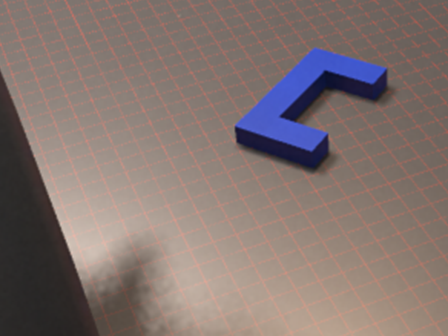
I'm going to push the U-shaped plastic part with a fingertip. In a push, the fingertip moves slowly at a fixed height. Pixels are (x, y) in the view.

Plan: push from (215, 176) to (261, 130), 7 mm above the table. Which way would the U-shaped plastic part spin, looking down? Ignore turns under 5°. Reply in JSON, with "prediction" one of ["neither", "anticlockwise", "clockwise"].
{"prediction": "neither"}
